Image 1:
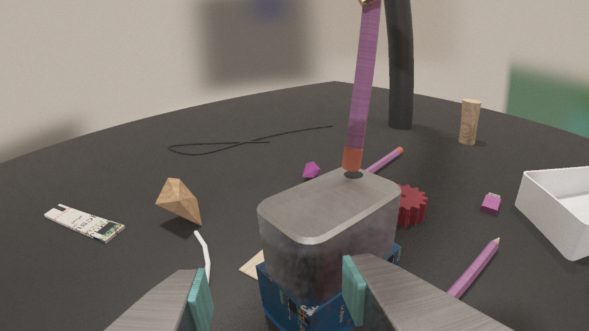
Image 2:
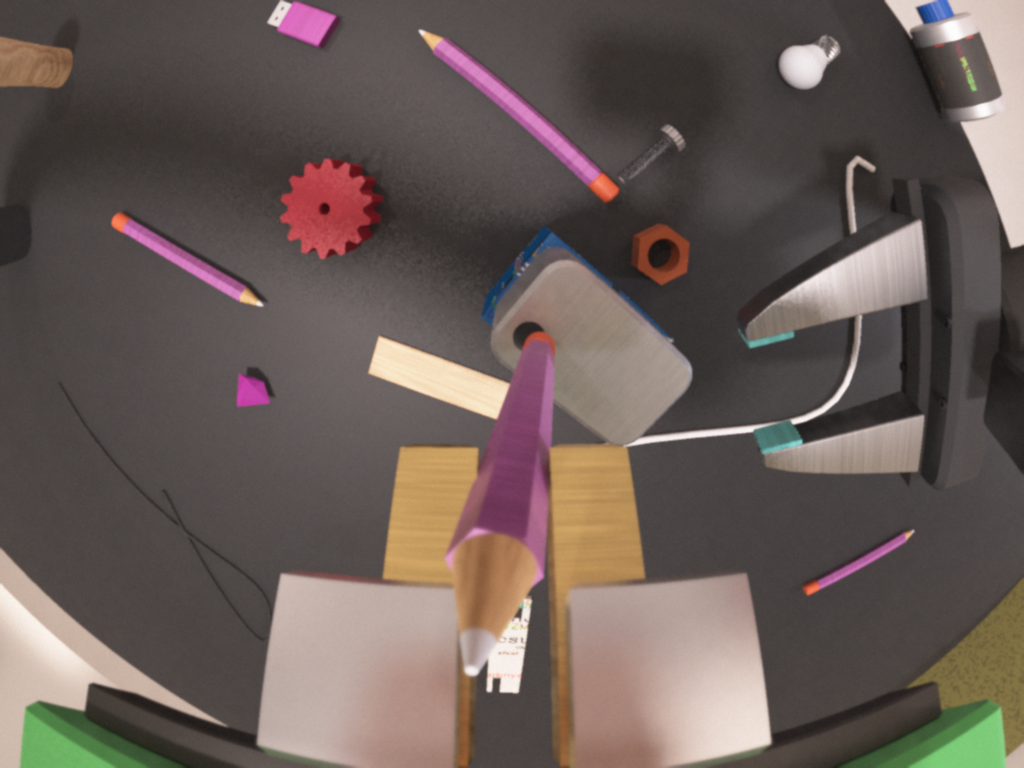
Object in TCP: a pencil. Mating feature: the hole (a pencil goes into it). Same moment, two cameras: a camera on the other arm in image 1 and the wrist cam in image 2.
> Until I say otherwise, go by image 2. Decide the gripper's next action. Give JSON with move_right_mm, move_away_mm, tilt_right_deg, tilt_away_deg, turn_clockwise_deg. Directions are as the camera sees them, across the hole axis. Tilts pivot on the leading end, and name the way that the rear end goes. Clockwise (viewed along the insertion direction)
{"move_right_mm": -3.1, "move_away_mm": -2.1, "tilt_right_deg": 4, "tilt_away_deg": 8, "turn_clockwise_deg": 0}
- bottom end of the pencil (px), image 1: (350, 168)
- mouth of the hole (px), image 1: (353, 174)
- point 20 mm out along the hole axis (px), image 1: (354, 140)
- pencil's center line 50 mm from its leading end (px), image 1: (364, 75)
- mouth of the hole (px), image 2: (529, 337)
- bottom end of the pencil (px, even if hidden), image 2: (539, 346)
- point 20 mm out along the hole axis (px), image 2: (531, 357)
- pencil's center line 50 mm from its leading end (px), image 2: (531, 389)
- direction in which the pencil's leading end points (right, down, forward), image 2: [0.10, -0.27, 0.96]
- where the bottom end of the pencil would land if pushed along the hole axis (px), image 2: (539, 341)
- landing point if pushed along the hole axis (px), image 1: (350, 177)
